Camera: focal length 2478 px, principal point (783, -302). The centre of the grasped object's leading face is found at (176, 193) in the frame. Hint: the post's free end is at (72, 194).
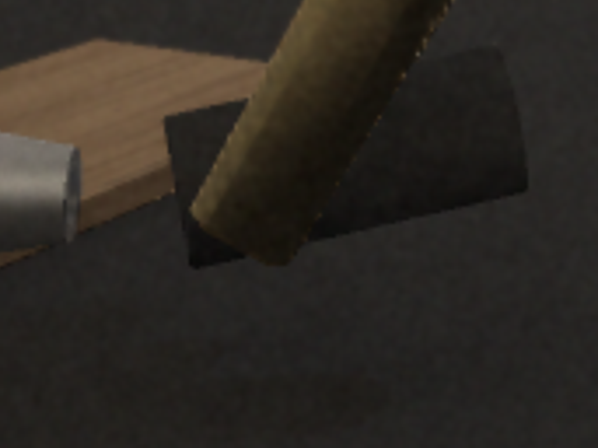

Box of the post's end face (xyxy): [63, 147, 82, 242]
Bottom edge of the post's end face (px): (69, 242)
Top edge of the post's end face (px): (76, 146)
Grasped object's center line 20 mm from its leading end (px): (400, 142)
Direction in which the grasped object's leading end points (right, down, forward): [-0.95, 0.18, -0.26]
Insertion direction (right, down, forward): [-1.00, -0.04, -0.09]
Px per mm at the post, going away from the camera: 2.1
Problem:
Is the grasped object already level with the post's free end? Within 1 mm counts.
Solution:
No
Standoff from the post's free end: 8.5 mm
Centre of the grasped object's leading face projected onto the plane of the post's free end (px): (78, 191)
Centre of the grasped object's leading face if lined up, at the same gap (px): (172, 196)
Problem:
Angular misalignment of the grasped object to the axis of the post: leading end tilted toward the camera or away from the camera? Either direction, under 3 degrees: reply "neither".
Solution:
Toward
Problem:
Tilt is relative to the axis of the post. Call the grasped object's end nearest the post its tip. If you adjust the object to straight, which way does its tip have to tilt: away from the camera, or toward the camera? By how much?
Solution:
Away from the camera, 7.6 degrees
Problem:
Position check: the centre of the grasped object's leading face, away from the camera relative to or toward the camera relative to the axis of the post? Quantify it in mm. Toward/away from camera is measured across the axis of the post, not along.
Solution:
Away, 2.3 mm
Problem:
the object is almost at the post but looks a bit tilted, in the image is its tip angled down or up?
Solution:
its tip is angled down.
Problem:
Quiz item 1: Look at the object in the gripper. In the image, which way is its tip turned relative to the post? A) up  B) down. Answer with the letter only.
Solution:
B
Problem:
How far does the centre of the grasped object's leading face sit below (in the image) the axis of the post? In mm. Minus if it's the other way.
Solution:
-0.3
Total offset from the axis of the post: 2.4 mm
